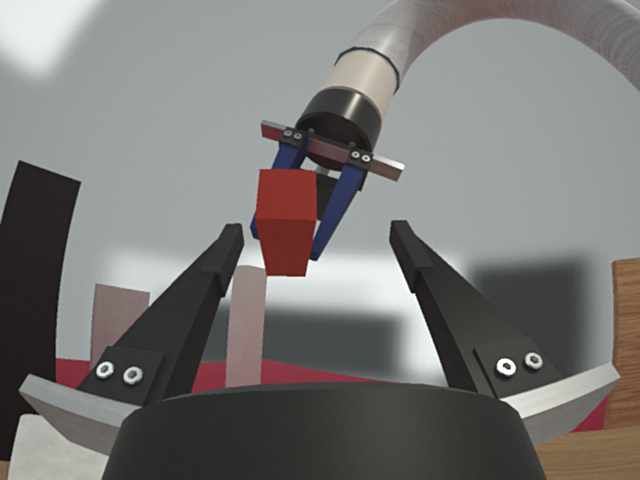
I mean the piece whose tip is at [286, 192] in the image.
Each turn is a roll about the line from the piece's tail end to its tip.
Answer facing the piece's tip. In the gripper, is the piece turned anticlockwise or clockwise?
anticlockwise
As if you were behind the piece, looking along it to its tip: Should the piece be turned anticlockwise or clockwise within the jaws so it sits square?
anticlockwise
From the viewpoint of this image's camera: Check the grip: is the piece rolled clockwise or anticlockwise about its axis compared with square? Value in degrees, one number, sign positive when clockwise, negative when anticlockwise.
-22
